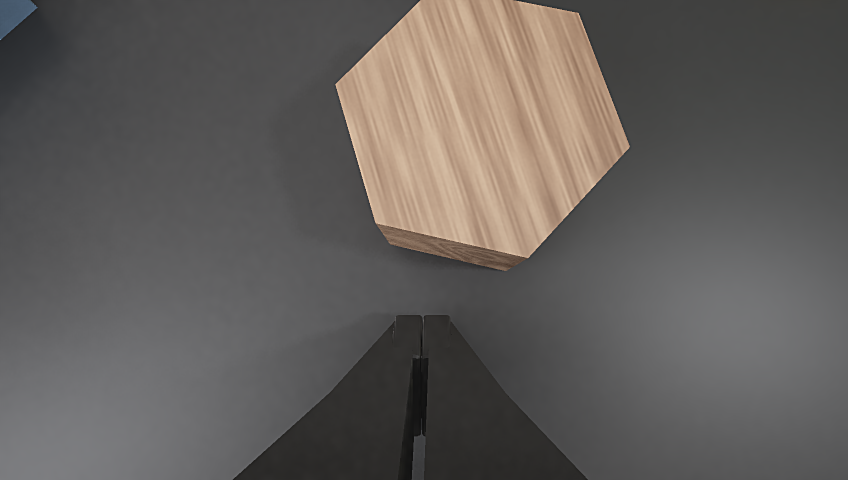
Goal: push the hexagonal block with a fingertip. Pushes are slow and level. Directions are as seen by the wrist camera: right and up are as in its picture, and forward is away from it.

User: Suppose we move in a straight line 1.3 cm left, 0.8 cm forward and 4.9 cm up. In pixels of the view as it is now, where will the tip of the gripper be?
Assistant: (374, 161)

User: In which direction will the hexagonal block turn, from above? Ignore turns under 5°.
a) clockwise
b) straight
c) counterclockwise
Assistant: a
